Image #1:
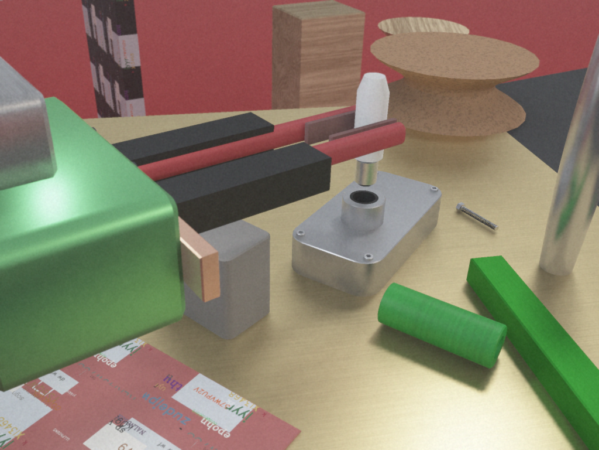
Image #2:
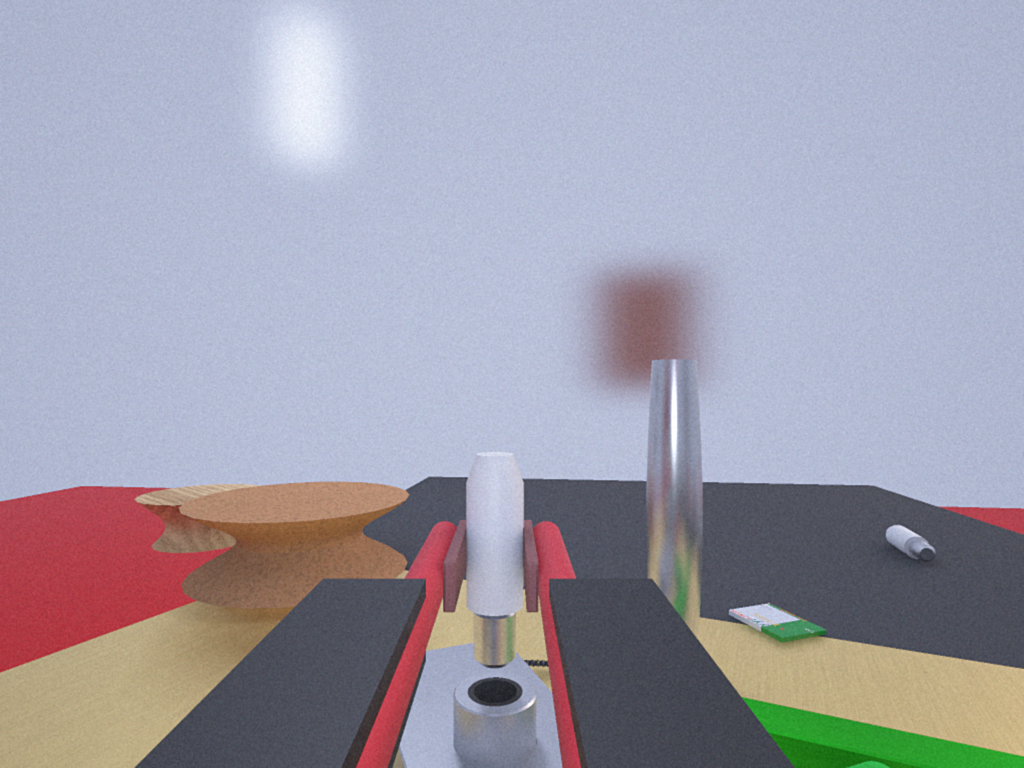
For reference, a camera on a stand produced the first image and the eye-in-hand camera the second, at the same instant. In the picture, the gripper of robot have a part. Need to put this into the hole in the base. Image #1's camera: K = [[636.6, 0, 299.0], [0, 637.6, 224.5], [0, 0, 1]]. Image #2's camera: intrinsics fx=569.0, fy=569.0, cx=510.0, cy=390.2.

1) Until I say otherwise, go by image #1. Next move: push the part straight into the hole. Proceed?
Yes. It's lined up and straight, so slide it straight in.
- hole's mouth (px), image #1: (364, 197)
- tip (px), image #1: (365, 183)
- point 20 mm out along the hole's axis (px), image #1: (367, 158)
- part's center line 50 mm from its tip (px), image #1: (374, 78)
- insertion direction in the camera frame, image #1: [-0.03, 0.86, 0.51]
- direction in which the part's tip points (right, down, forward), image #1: [-0.03, 0.86, 0.51]
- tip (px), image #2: (494, 661)
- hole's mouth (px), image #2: (495, 691)
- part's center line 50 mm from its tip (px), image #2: (494, 458)
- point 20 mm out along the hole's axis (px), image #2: (495, 610)
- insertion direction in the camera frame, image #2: [0.00, 1.00, 0.00]
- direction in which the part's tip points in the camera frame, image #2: [0.00, 1.00, 0.00]
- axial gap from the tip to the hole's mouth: 0.0074 m
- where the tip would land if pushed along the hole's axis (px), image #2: (494, 691)
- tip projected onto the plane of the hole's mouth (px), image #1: (363, 197)
